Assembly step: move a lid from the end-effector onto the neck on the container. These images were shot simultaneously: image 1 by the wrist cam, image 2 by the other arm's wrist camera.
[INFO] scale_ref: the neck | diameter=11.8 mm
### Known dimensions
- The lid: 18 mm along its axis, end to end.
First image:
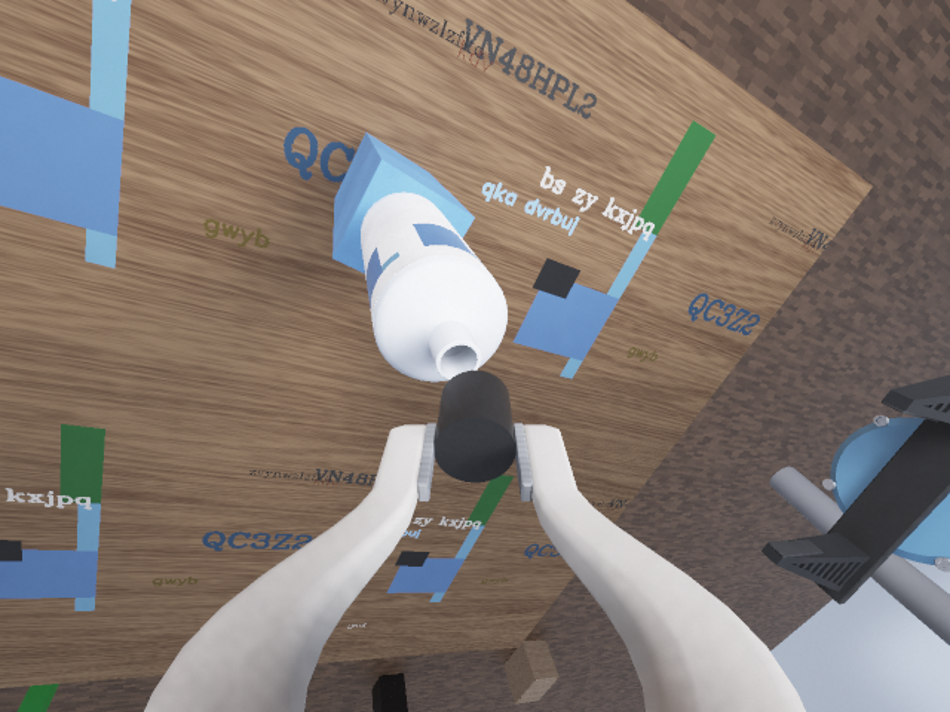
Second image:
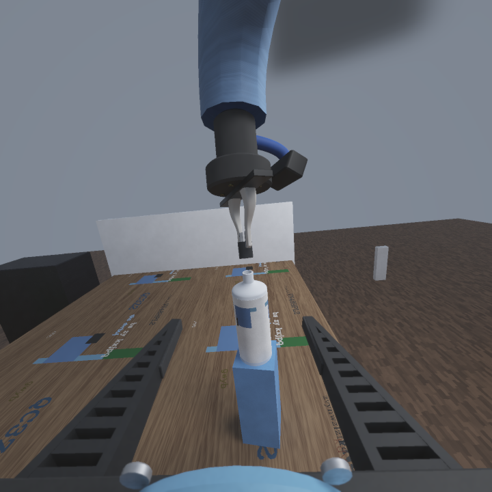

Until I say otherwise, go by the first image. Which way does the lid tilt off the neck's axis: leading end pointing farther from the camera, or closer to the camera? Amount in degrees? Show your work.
Leading end at (475, 399)
10 mm back along its center line: (475, 426)
If it were straight, that would be at (488, 429)
The difference has a component of 6.2 px closer to the camera
At about 3.63 px/mm, that's 6.2 / 3.63 = 1.7 mm
Its rear end leans asin(1.7 / 10) = 10° that way, so its leading end points farther from the camera
So: 10° farther

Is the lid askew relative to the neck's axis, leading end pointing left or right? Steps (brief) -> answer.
Leading end at (475, 399)
10 mm back along its center line: (475, 426)
If it were straight, that would be at (488, 429)
The difference has a component of 11.0 px left
At about 5.01 px/mm, that's 11.0 / 5.01 = 2.2 mm
Its rear end leans asin(2.2 / 10) = 13° that way, so its leading end points right
So: Right
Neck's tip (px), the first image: (459, 361)
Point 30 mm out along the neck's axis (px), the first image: (494, 443)
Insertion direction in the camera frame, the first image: [-0.26, -0.52, 0.82]
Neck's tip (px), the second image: (247, 272)
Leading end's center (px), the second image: (246, 258)
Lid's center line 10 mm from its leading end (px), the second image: (245, 248)
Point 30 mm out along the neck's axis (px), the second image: (244, 245)
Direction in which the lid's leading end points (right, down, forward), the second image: [0.11, 0.99, -0.01]
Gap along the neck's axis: 16.1 mm
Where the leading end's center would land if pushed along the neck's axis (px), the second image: (247, 272)
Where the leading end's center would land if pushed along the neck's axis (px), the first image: (458, 361)
